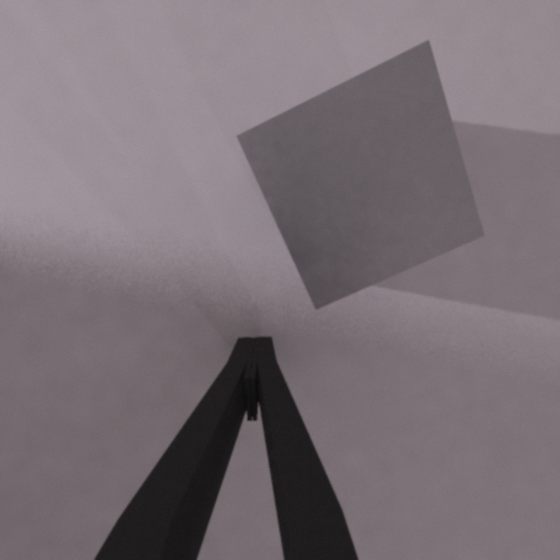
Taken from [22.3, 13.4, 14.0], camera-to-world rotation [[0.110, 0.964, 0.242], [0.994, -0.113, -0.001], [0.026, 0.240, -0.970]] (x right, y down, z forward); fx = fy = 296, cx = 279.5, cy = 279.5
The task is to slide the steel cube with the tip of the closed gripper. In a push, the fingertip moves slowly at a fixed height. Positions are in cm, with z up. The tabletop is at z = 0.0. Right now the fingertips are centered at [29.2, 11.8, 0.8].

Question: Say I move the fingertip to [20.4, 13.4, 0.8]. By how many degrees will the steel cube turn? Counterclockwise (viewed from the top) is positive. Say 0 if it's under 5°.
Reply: -23

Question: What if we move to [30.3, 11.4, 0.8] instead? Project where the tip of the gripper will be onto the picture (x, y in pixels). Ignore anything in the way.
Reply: [249, 375]

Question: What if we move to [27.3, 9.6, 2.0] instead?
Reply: [197, 333]

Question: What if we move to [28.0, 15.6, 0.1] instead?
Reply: [327, 317]
